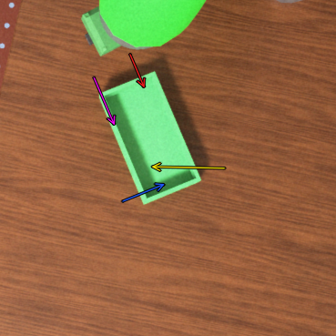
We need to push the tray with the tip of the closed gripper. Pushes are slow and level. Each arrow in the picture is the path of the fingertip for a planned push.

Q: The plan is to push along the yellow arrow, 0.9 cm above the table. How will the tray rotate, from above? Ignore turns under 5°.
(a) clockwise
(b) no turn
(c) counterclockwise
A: a
